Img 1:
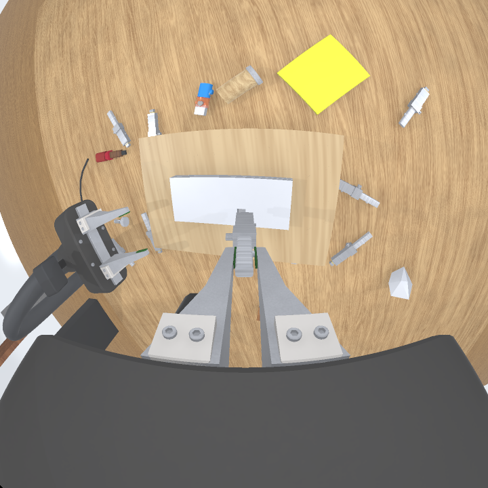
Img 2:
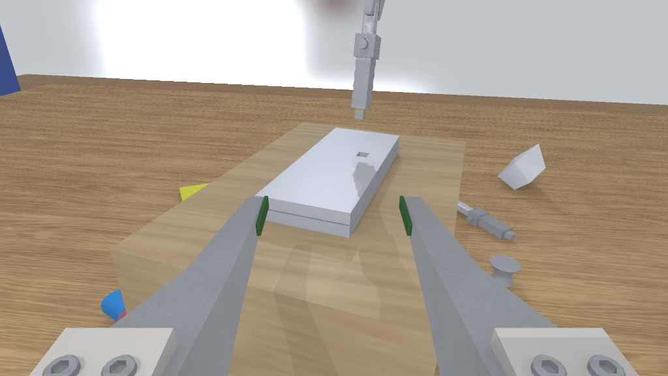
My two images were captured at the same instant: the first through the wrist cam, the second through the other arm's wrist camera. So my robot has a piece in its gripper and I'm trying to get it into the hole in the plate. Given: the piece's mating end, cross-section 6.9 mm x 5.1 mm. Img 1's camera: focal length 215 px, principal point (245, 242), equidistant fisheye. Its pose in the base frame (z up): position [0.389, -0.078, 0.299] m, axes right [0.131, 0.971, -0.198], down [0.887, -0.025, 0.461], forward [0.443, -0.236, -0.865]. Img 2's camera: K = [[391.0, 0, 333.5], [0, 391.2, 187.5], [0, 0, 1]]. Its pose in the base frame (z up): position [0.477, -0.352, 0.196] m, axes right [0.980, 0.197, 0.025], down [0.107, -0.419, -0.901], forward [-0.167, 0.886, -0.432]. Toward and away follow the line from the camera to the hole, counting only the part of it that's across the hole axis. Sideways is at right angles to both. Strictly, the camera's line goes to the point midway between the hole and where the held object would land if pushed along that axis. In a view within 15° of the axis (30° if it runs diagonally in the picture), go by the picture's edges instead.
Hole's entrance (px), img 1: (241, 212)
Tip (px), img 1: (244, 214)
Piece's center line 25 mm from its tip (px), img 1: (244, 226)
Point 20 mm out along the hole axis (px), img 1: (236, 220)
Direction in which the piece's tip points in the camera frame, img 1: [0.00, -0.47, 0.88]
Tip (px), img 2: (359, 119)
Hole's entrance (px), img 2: (362, 154)
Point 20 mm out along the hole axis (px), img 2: (364, 122)
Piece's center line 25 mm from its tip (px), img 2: (364, 76)
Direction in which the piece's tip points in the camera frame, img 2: [-0.09, 0.96, 0.25]
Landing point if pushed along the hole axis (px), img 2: (358, 149)
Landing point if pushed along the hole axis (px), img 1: (248, 207)
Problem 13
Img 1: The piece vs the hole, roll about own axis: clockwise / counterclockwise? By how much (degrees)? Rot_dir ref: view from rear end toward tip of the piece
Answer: Hard to tell from this view: somewhere between 11 deg clockwise and 18 deg counterclockwise. I'd look again from closer, or from another side.
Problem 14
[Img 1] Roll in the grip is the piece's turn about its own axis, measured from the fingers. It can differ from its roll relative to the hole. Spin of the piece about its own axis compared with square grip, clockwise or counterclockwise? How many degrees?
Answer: Unclear from this view: probably between 7 deg clockwise and 22 deg counterclockwise. A closer look or another angle would help.
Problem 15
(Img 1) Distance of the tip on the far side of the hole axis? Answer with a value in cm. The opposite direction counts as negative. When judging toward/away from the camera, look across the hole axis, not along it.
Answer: -0.80
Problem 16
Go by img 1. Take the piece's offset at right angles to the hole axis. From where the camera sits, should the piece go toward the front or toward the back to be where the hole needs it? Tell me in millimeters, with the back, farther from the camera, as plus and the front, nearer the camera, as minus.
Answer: +8.0 mm
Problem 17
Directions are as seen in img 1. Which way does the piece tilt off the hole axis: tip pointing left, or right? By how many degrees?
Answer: 10 deg left
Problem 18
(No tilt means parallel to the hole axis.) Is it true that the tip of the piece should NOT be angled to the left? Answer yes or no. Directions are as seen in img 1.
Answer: yes
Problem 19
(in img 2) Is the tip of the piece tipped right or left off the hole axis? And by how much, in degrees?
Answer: 3 deg left
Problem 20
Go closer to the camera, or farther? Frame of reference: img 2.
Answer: Closer.
